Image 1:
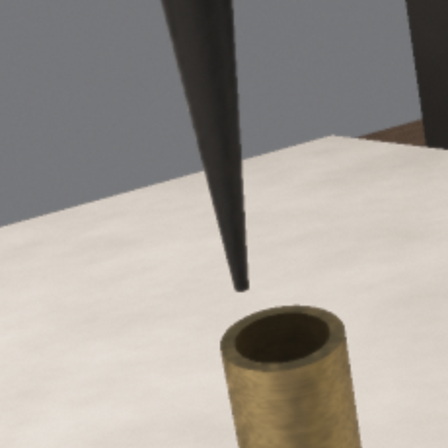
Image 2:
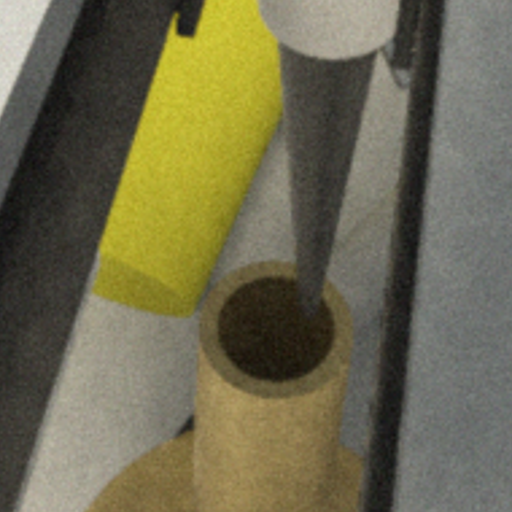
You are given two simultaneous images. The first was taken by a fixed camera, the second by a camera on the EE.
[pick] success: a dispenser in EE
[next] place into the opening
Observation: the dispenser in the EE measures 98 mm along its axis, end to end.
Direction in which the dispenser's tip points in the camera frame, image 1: [0.19, 0.85, 0.49]
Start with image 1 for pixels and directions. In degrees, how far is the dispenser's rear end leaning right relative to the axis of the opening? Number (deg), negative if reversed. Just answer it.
1.0
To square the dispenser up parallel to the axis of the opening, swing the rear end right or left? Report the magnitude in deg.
1.0° left
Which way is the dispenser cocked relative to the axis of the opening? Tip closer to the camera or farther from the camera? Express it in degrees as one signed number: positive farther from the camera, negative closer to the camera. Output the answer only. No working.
-0.2
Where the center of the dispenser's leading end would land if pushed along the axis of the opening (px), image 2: (303,352)
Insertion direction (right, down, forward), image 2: [-0.06, 0.73, 0.68]
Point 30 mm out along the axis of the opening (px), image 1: (248,134)
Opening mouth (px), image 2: (276,327)
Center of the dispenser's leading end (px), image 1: (241,288)
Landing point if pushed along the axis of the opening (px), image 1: (251,344)
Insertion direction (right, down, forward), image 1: [0.21, 0.85, 0.49]
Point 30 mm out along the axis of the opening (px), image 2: (289,165)
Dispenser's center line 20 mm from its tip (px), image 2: (316,197)
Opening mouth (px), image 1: (282,337)
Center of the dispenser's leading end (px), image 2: (308,309)
